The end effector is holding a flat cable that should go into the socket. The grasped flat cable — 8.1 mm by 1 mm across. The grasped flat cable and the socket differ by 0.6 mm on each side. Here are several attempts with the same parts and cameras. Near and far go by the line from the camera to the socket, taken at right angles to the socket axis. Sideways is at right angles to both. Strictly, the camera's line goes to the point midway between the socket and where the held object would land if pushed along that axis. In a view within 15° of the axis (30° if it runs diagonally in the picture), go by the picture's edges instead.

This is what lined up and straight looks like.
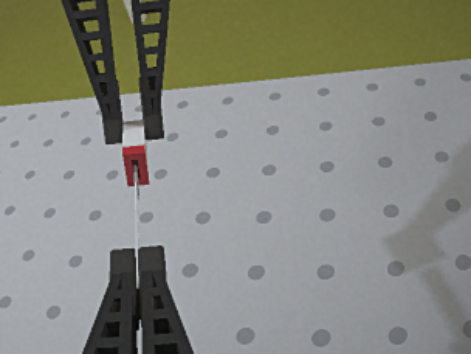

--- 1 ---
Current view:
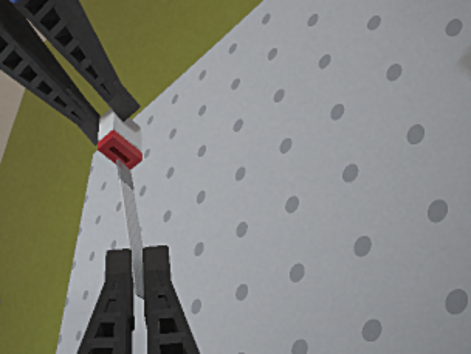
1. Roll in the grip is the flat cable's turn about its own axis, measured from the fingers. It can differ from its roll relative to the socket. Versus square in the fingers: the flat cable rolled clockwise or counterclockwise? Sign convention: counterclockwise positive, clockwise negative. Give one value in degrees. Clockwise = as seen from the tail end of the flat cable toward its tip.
28
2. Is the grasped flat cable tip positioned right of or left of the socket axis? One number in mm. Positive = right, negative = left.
1.4
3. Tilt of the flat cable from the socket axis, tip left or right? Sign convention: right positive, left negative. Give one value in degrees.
-7
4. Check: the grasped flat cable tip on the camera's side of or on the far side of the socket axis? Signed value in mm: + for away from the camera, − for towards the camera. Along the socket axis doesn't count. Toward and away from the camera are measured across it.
1.5

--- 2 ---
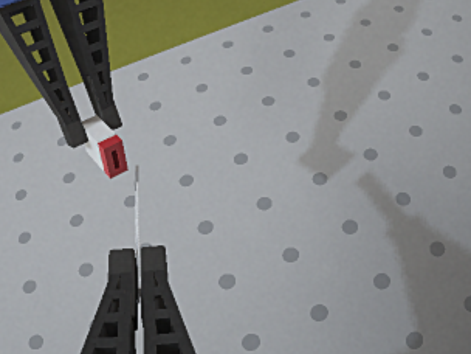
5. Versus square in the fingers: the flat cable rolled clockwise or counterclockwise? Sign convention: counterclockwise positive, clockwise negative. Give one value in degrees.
-10
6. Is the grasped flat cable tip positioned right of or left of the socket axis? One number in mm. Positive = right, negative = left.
1.9
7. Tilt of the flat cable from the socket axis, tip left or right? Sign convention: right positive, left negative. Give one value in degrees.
25

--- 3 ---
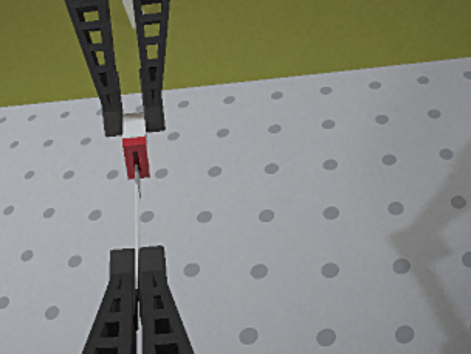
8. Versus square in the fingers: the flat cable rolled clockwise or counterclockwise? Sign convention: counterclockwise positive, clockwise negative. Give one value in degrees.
2
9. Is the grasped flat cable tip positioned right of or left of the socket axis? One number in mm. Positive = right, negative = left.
0.2
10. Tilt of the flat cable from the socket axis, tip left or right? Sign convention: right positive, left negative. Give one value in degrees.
0
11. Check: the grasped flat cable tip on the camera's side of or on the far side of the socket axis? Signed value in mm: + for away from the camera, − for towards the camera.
4.7

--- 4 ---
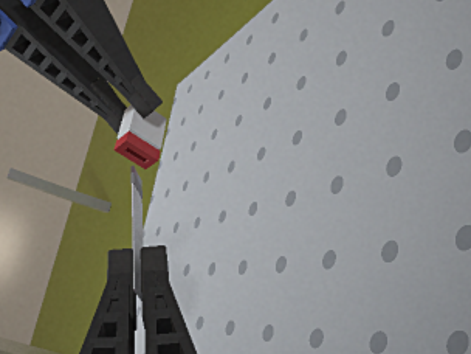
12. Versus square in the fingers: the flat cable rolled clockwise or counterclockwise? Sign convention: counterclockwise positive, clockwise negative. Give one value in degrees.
16
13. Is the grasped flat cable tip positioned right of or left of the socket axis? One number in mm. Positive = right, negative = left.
1.7
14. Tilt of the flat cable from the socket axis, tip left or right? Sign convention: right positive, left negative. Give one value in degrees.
-9
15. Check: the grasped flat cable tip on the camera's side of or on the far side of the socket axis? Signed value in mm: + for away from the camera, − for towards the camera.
0.9

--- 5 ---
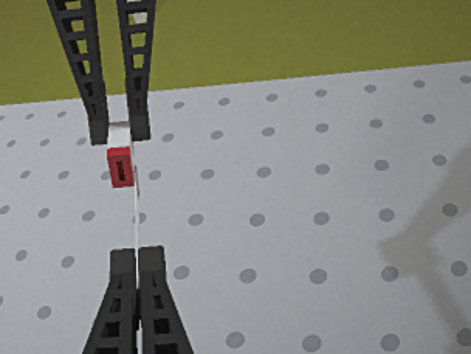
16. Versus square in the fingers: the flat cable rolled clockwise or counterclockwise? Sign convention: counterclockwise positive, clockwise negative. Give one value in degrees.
0
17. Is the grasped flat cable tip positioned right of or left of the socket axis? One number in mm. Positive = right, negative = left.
5.8
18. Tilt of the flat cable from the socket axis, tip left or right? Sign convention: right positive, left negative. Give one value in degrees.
-1
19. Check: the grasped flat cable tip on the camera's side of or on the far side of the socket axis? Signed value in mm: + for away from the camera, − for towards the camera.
0.7

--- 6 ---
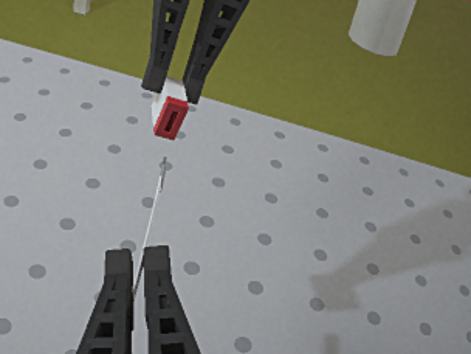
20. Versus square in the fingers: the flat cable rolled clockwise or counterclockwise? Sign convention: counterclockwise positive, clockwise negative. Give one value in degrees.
-7
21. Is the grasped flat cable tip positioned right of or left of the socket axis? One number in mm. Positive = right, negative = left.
-4.5
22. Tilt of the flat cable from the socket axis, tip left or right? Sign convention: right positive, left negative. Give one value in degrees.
14
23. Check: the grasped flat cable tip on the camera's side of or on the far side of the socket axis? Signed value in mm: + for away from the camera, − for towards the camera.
8.1

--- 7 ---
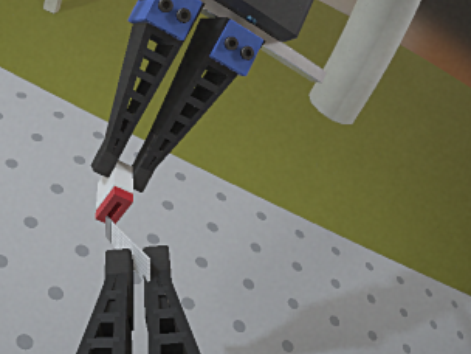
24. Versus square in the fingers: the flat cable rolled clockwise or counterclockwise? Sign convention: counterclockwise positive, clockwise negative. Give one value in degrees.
-6
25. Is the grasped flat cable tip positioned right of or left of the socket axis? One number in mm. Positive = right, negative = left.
-2.6
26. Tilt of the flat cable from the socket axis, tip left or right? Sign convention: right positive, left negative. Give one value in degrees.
-13
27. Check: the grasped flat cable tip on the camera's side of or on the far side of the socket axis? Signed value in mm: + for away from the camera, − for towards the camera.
4.2
